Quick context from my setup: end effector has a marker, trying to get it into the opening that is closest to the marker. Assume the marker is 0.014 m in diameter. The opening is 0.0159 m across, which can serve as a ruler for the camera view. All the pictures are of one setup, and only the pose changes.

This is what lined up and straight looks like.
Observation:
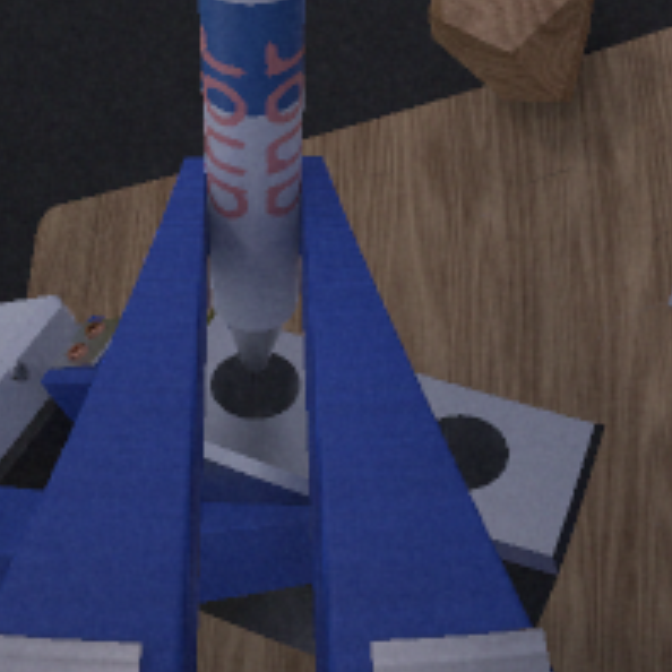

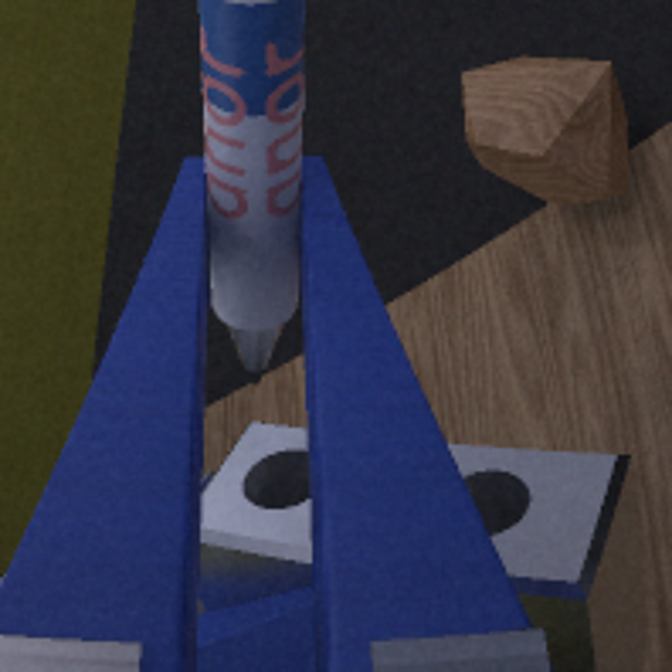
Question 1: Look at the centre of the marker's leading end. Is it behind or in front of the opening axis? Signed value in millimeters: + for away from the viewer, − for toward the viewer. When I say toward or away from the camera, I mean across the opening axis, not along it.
+4
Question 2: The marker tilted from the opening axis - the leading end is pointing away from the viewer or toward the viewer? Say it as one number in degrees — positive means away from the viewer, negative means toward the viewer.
+16
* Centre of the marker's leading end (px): (255, 382)
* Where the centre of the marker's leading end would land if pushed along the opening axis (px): (284, 465)
